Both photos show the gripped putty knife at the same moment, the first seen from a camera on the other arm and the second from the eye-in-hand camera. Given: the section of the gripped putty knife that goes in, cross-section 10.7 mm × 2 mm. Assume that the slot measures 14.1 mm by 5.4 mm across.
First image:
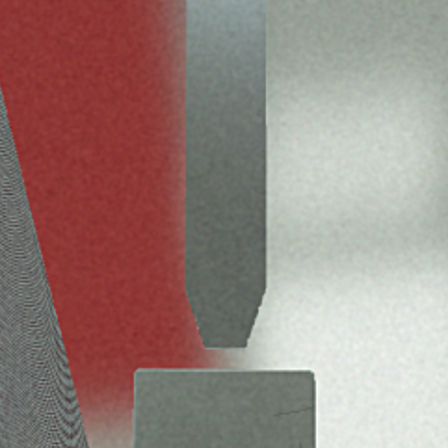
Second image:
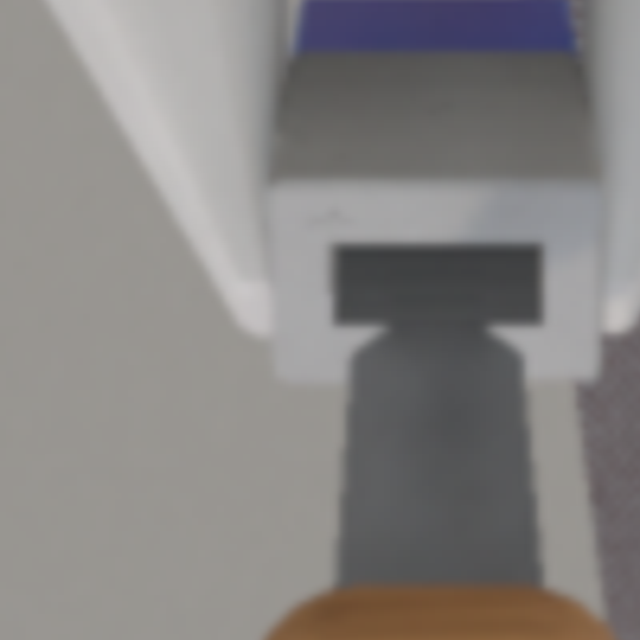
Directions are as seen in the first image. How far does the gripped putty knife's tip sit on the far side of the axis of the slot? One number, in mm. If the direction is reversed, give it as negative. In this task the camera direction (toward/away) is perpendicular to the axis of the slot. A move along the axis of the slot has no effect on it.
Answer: 1
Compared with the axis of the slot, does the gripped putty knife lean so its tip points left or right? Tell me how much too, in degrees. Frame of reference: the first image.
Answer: 0 degrees
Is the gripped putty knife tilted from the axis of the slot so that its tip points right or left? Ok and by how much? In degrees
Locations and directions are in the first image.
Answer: 0 degrees
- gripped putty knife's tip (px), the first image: (225, 348)
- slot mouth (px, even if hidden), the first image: (224, 382)
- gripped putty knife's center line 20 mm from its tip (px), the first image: (225, 202)
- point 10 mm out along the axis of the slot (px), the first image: (225, 307)
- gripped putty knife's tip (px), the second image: (436, 328)
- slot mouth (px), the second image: (437, 285)
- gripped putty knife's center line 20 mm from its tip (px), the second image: (437, 435)
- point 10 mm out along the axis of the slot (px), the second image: (438, 334)
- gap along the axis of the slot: 5 mm
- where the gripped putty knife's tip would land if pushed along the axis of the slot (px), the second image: (436, 304)
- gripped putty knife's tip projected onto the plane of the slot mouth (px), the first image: (225, 385)
